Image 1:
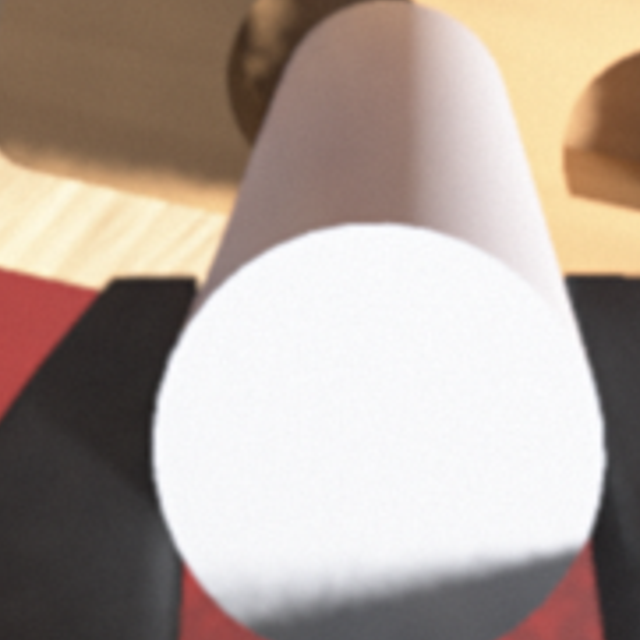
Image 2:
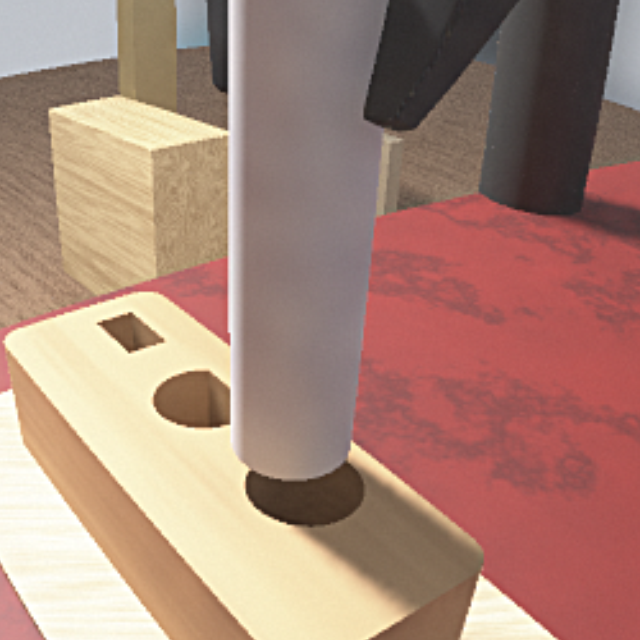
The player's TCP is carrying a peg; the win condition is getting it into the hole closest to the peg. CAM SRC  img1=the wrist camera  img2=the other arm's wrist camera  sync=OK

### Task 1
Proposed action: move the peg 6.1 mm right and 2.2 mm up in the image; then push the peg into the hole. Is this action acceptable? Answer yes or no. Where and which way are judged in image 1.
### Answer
No. That move goes the wrong way. Swing the peg's tail end 3 degrees down in the image, pivoting on its tip. Shift the peg 6.1 mm left and 2.2 mm up in the image. Then guide it straight in.
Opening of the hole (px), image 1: (336, 78)
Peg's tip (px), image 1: (391, 114)
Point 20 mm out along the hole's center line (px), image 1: (334, 121)
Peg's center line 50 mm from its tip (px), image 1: (386, 234)
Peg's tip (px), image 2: (291, 439)
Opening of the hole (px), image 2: (304, 485)
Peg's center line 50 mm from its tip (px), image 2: (302, 217)
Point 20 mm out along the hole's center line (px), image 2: (310, 406)
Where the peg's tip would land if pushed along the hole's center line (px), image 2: (289, 467)
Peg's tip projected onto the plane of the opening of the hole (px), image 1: (390, 97)

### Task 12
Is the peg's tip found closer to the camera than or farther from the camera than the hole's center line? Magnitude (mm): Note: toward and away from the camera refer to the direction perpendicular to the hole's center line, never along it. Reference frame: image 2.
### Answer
Farther, 5.5 mm

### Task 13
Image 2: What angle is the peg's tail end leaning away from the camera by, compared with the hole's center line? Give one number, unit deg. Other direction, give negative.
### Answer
-3

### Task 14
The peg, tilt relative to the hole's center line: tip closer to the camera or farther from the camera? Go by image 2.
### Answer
Farther
